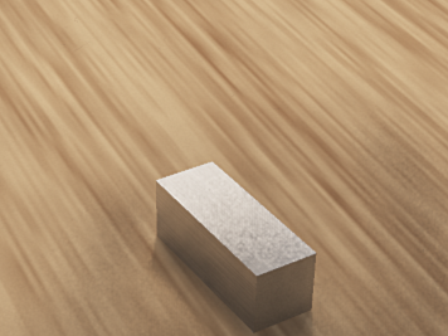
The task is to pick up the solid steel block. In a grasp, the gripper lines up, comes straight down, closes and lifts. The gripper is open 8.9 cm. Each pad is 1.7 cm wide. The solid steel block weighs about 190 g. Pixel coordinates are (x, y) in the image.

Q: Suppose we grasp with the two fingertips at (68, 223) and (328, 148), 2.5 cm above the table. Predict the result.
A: The fingers miss it, and close on air.
